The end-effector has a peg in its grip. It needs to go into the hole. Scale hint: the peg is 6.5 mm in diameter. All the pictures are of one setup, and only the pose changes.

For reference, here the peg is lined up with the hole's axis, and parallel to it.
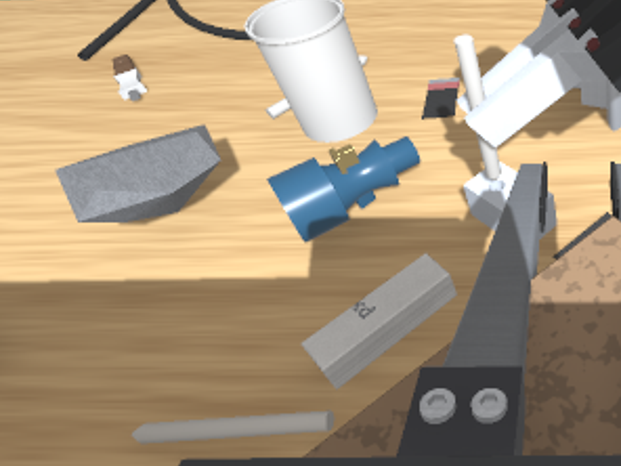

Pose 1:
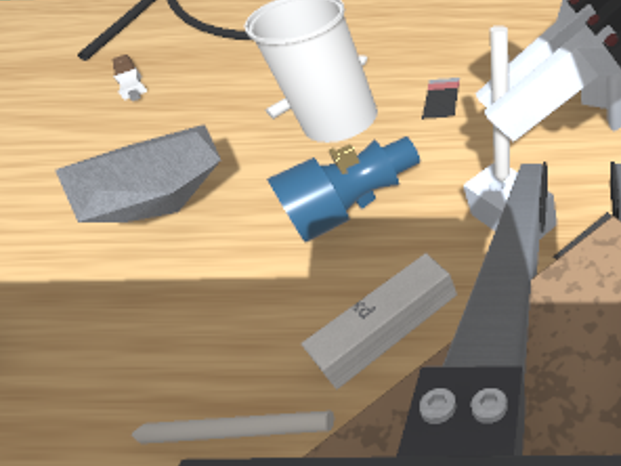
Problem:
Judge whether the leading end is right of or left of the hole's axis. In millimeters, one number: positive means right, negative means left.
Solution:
2.8
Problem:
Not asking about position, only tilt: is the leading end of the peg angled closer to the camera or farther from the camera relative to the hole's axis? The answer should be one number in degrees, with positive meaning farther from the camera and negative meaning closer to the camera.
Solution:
-7
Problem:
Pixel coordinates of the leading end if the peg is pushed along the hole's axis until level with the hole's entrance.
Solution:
(502, 183)
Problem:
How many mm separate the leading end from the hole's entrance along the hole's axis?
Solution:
1.8 mm

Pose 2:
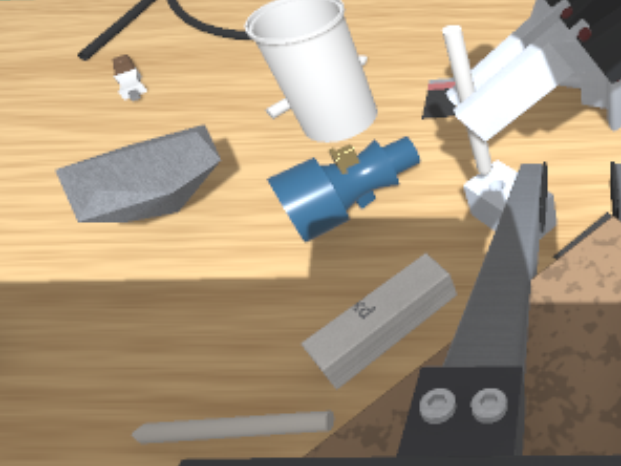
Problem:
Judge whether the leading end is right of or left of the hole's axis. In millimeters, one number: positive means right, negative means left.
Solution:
-3.1
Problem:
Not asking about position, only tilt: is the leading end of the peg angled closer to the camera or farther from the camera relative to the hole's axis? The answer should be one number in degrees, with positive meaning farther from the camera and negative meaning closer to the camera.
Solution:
0
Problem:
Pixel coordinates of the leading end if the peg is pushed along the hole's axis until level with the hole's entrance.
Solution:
(490, 190)
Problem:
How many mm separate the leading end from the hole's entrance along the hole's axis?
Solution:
9.4 mm

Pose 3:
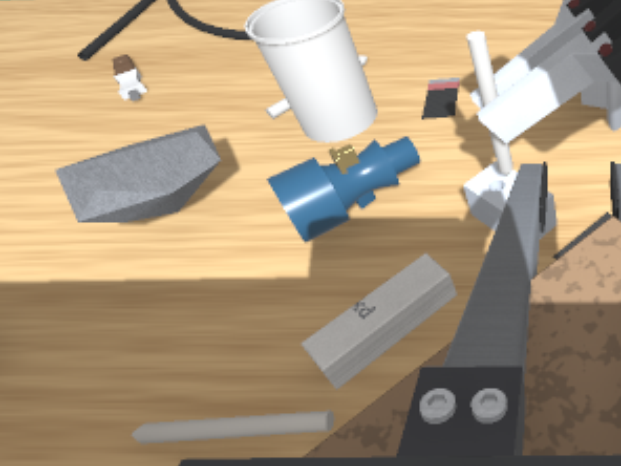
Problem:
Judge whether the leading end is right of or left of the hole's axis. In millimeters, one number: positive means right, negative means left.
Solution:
5.5
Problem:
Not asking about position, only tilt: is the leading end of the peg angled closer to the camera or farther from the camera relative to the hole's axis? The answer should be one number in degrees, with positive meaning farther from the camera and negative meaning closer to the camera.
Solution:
-1
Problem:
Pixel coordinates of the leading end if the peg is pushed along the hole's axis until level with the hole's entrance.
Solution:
(508, 178)
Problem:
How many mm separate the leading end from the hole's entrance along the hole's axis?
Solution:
2.7 mm

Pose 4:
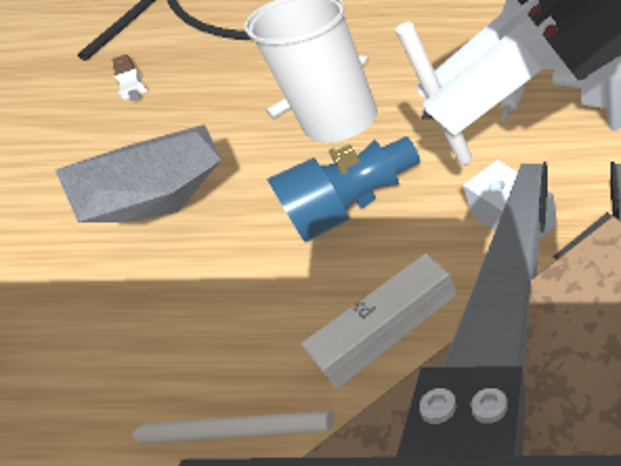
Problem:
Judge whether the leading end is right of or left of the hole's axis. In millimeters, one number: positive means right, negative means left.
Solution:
-9.8
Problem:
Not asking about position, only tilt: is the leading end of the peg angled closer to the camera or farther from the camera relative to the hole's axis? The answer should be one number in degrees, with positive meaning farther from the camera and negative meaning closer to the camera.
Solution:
1
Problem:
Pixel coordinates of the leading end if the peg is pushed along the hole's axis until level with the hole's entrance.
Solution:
(471, 181)
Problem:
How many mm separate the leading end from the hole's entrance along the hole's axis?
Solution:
10.3 mm

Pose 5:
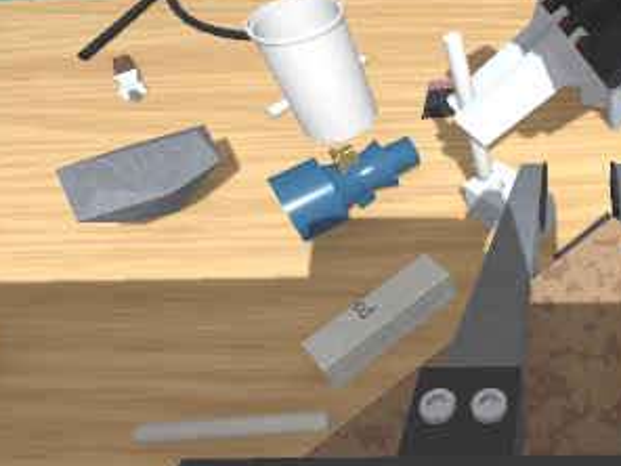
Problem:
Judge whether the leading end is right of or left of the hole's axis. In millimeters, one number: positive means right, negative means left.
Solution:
-3.5
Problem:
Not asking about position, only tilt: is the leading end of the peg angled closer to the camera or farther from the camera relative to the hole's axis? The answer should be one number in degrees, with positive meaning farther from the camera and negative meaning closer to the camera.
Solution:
0
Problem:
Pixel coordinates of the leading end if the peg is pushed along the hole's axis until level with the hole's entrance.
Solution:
(488, 188)
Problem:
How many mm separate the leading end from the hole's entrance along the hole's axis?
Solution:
5.7 mm
